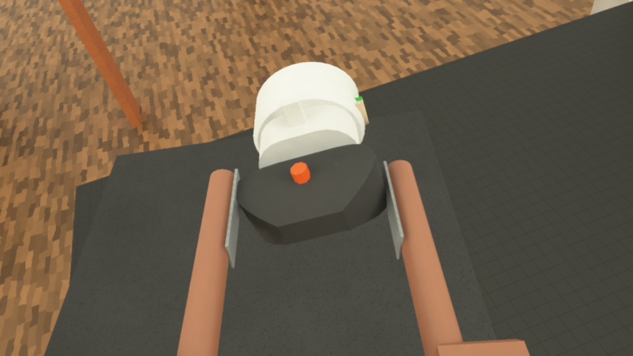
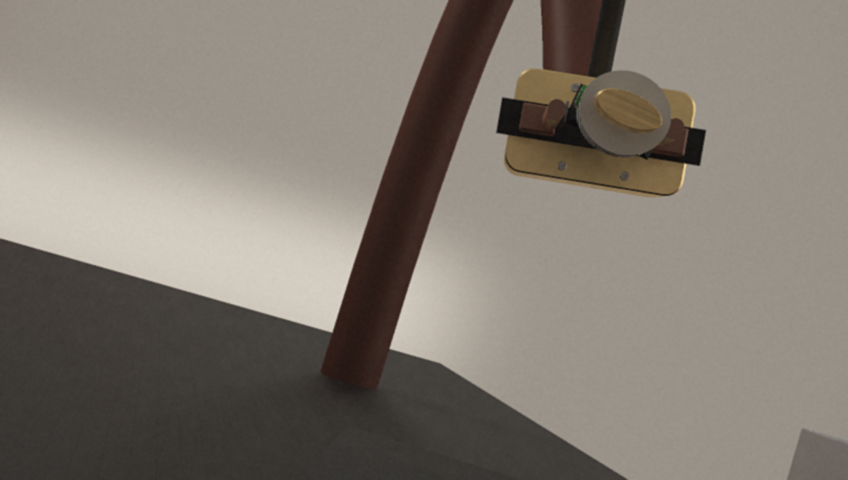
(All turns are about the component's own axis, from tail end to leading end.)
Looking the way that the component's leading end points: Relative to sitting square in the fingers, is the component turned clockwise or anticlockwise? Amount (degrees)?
16° anticlockwise
